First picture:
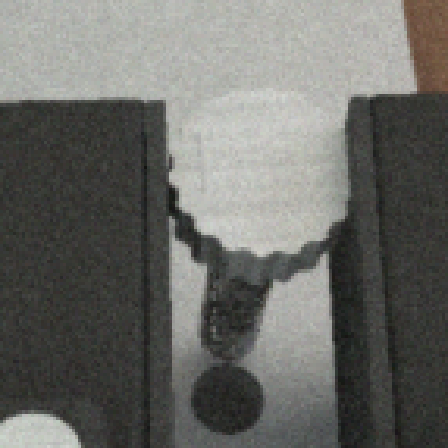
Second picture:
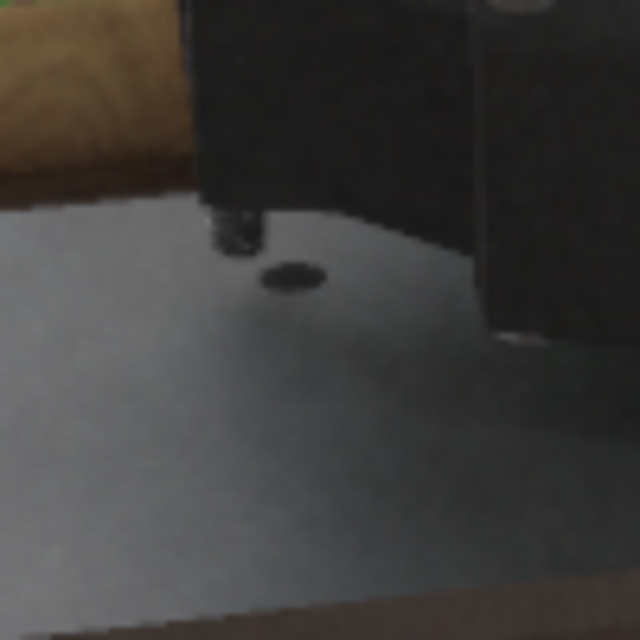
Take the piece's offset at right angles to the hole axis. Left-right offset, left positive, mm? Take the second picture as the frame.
3.6 mm
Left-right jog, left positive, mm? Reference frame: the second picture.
-3.6 mm
